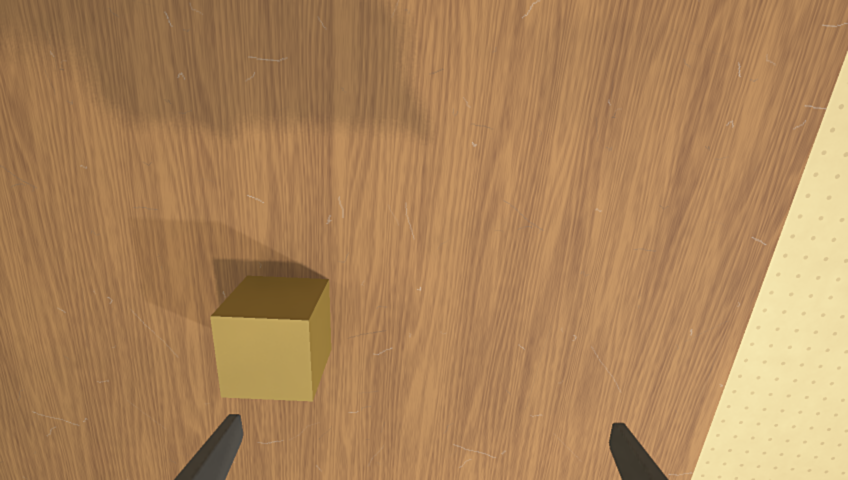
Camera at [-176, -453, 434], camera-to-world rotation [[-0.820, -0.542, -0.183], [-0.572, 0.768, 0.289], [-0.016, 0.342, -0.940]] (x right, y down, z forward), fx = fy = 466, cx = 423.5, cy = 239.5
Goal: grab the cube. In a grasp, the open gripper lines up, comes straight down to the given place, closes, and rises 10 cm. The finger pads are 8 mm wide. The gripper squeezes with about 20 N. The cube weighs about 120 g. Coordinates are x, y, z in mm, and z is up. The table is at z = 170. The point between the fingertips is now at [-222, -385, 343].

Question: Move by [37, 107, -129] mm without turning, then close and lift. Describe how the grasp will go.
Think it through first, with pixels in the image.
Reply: Open fingertips: [183, 352] and [345, 356]
Their height above the table: 44 mm
Way in: clear.
The fingers overlap it by 8 mm from their tips.
Width at the pads: 50 mm
Once gripped, the pads press on it head-on.
Weight: about 120 g
Center of mass: [278, 334], 2 mm horizontally from the middle of where it's gripped
The pads can hold that.
Answer: It's held firmly, and lifts cleanly.

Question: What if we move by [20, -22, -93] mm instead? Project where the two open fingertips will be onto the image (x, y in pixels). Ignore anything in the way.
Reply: [311, 205] and [530, 209]

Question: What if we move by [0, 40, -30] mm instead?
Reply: [220, 439] and [493, 446]

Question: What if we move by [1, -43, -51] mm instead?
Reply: [361, 223] and [642, 228]
